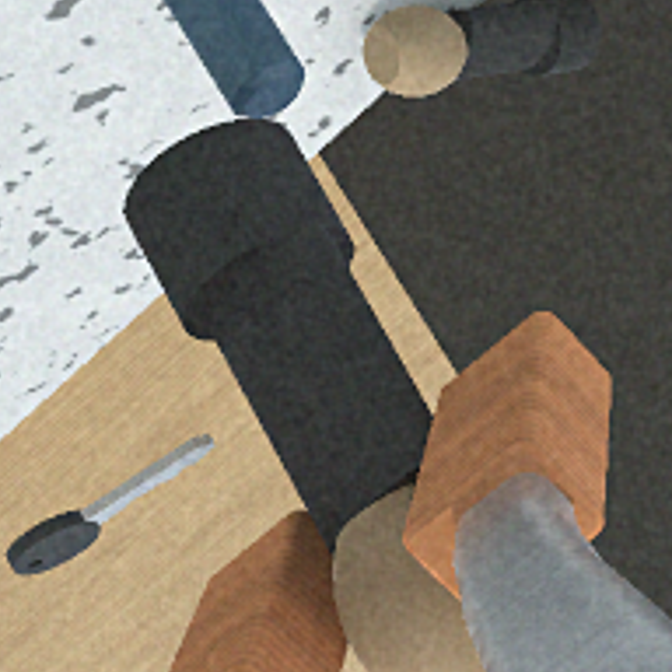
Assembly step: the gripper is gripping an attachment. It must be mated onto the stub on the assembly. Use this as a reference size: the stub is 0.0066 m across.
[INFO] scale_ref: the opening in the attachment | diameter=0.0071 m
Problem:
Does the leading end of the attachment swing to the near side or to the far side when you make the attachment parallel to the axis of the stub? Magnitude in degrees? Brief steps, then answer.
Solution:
Leading end at [208, 176]
30 mm back along its center line: [391, 505]
If it were straight, that would be at [406, 499]
The difference has a component of 2.8 px to the near side
At about 3.72 px/mm, that's 2.8 / 3.72 = 0.8 mm
Its tail end leans asin(0.8 / 30) = 2° that way, so its leading end points to the far side
Final answer: 2° to the near side

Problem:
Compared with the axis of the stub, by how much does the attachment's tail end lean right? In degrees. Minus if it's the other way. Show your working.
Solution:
Leading end at [208, 176]
30 mm back along its center line: [391, 505]
If it were straight, that would be at [406, 499]
The difference has a component of 15.0 px left
At about 13.74 px/mm, that's 15.0 / 13.74 = 1.1 mm
Its tail end leans asin(1.1 / 30) = 2° that way, so its leading end points right
Final answer: -2

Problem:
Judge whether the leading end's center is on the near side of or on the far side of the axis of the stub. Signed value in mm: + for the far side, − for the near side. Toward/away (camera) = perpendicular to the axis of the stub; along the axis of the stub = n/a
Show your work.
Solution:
Leading end at [208, 176], stub at [273, 98]
Gap along the axis ≈ 3.8 mm
Pushed straight on, it lands at [184, 137]
Its miss has a component of 12.3 px to the near side
Scale that way ≈ 6.29 px/mm
Offset = 12.3 / 6.29 = 2.0 mm
Final answer: -2.0
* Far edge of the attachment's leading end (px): [233, 212]
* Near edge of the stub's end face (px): [265, 84]
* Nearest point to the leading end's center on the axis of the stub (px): [297, 136]
